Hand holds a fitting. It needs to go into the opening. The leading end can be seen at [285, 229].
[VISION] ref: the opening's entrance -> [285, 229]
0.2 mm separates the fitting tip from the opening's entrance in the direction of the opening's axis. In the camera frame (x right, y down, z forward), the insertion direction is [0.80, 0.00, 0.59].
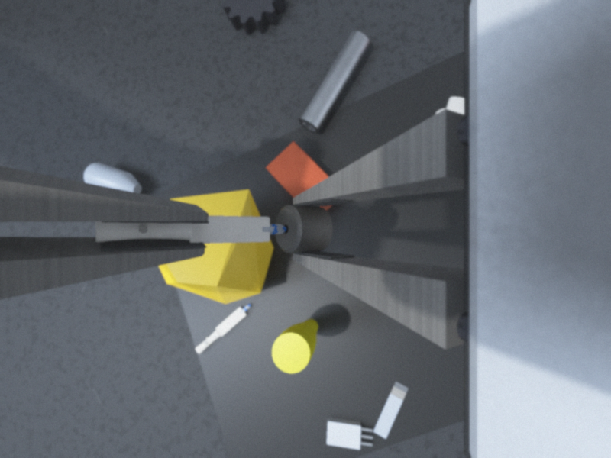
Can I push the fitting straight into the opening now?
Yes. It's lined up and straight, so slide it straight in.
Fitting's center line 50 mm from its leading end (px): [138, 229]
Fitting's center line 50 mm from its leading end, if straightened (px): [138, 229]
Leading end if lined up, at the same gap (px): [285, 229]
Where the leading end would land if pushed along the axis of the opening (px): [285, 229]
